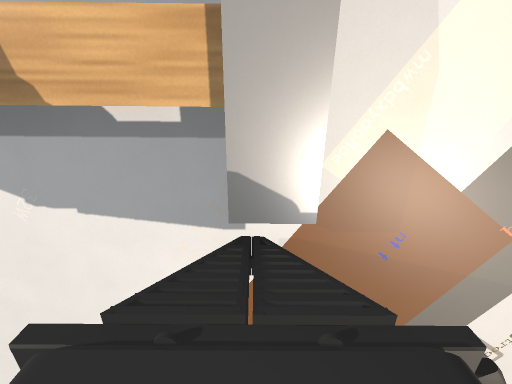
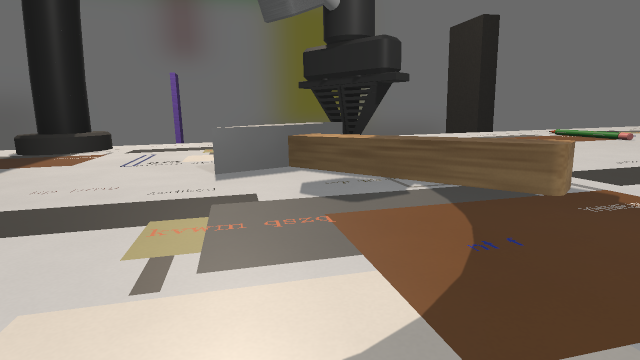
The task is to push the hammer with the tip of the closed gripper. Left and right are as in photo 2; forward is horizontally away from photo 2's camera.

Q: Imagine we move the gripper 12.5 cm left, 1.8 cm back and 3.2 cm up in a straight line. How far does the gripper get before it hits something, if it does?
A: About 1.8 cm
